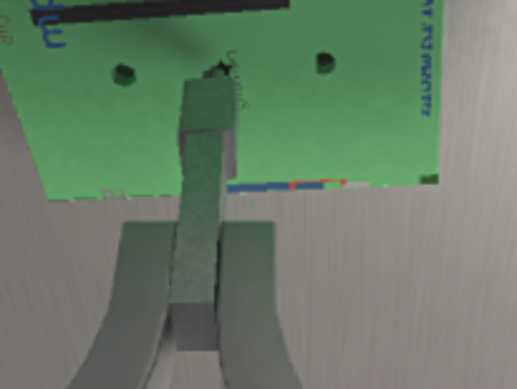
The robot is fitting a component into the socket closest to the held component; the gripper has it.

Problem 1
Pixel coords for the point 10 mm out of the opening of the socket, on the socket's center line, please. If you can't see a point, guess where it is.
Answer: (216, 101)

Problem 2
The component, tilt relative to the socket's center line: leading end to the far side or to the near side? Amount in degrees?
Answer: 1 deg to the far side

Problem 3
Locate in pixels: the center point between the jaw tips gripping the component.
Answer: (201, 240)

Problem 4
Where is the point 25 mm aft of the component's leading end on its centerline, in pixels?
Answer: (207, 161)

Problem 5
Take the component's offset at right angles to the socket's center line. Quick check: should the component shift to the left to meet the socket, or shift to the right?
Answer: It should shift to the right.

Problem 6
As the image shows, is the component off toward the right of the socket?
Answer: No

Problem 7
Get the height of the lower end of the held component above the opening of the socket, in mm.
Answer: 3.0

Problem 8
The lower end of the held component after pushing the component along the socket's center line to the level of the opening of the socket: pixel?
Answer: (215, 64)

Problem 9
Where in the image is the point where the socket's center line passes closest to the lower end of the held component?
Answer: (220, 79)

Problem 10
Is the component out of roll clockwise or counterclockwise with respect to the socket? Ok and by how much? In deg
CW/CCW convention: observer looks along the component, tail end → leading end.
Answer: Hard to tell from this view: probably between 30 deg clockwise and 1 deg counterclockwise. I'd look again from closer, or from another side.

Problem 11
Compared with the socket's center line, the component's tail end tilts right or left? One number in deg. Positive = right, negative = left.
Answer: +3

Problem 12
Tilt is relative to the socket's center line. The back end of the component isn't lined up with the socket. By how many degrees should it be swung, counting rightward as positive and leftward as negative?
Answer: -3°

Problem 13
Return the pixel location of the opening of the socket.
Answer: (222, 69)

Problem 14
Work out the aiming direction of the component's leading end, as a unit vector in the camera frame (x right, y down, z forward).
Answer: [0.00, -0.69, 0.72]

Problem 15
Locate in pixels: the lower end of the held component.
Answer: (214, 73)
